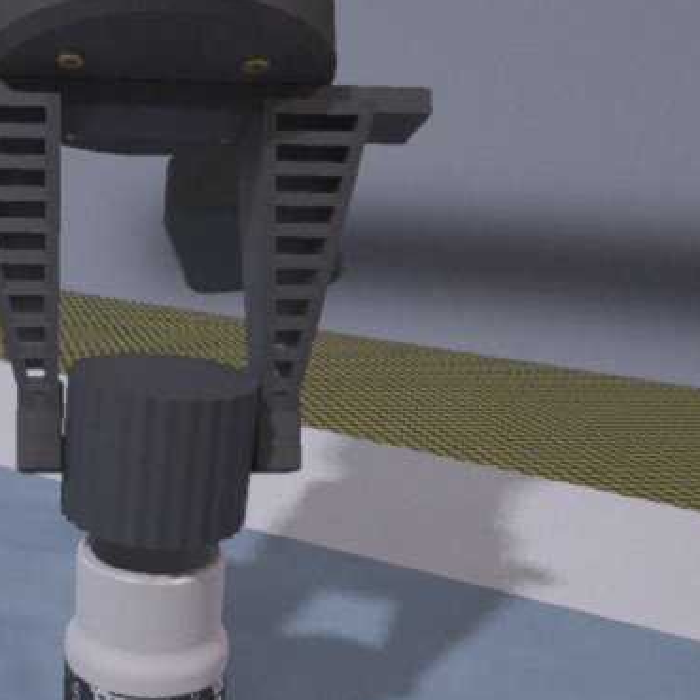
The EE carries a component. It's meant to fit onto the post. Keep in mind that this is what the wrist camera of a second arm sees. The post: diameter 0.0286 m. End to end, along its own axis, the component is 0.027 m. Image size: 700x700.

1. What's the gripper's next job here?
Shift the component 0.5 mm toward the camera. Then guide it straight on.
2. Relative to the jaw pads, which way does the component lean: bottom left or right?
left
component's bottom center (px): (152, 510)
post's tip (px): (151, 548)
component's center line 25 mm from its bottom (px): (162, 384)
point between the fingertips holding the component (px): (157, 472)
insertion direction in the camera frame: [-0.04, 0.97, 0.23]
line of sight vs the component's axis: 68°
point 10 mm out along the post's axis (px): (153, 500)
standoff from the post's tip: 7.7 mm
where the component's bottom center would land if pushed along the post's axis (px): (150, 547)
